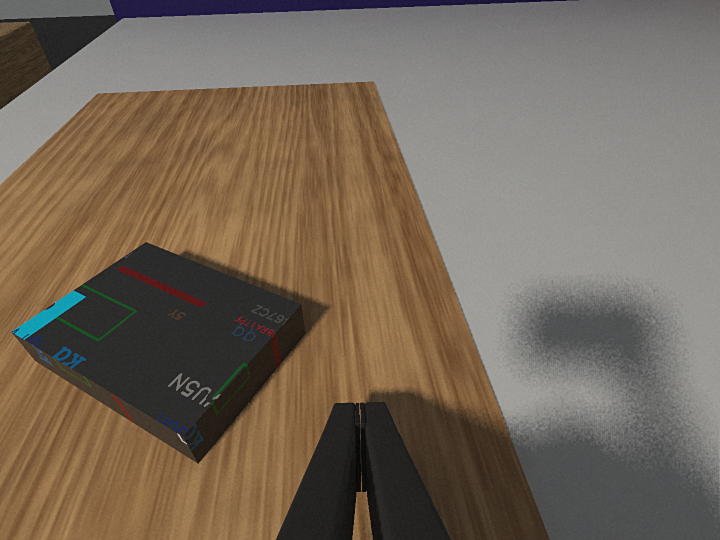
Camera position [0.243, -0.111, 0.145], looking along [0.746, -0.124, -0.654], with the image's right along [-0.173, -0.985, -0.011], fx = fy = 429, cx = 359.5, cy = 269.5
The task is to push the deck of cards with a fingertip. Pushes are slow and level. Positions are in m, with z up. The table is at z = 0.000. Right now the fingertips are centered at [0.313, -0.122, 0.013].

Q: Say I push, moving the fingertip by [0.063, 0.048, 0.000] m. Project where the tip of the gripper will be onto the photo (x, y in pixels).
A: [222, 314]

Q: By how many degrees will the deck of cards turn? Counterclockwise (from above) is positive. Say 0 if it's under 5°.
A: 18
